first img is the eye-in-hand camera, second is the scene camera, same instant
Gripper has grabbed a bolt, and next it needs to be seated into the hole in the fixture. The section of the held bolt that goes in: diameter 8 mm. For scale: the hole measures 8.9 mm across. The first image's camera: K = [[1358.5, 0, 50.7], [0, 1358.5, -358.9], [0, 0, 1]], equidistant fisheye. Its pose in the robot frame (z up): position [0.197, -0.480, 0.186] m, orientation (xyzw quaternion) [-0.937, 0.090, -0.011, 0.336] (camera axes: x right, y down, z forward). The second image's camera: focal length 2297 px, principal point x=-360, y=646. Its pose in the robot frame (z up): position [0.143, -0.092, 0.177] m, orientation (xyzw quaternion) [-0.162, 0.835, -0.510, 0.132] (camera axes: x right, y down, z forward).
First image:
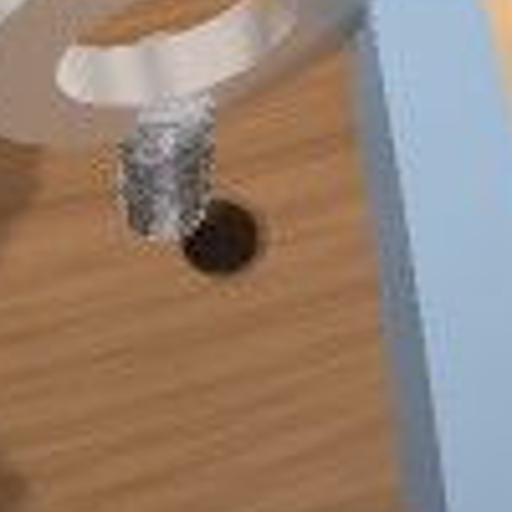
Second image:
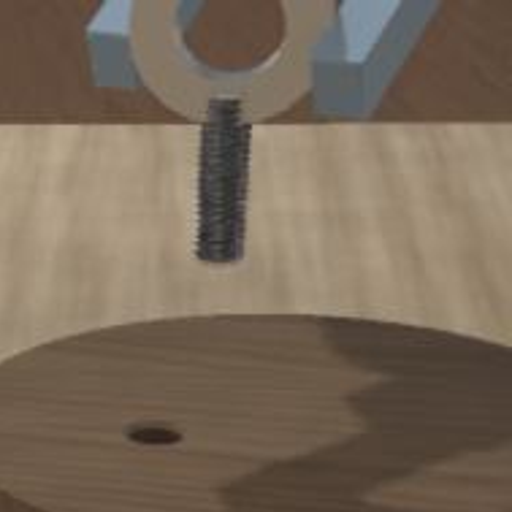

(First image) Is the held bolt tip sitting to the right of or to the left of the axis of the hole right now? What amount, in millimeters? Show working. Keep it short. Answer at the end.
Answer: Tip at x=163, y=202, hole at x=220, y=235
Gap along the axis ≈ 29.4 mm
Pushed straight in, it lands at x=154, y=272
Its miss has a component of 67.2 px to the left
Scale that way ≈ 9.06 px/mm
Offset = 67.2 / 9.06 = 7.4 mm
=> 7.4 mm left
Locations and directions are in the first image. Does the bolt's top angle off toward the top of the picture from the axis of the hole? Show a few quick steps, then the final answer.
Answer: Tip at x=163, y=202
30 mm back along its center line: x=167, y=62
If it were straight, that would be at x=177, y=90
The difference has a component of 28.4 px toward the top of the picture
At about 13.01 px/mm, that's 28.4 / 13.01 = 2.2 mm
Its top leans asin(2.2 / 30) = 4° that way, so its tip points toward the bottom of the picture
=> yes
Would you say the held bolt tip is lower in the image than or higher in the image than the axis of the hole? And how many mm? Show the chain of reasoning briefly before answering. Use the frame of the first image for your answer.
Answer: Tip at x=163, y=202, hole at x=220, y=235
Gap along the axis ≈ 29.4 mm
Pushed straight in, it lands at x=154, y=272
Its miss has a component of 34.7 px toward the bottom of the picture
Scale that way ≈ 8.54 px/mm
Offset = 34.7 / 8.54 = 4.1 mm
=> 4.1 mm lower
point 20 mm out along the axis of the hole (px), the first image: x=234, y=185
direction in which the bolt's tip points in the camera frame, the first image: [0.06, 0.69, 0.72]
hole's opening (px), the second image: x=155, y=432
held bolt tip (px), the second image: x=218, y=257
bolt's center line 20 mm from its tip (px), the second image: x=225, y=135
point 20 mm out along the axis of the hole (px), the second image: x=161, y=316
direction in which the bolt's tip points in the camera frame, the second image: [0.08, 0.86, 0.51]
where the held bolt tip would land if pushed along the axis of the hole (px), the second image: x=208, y=431
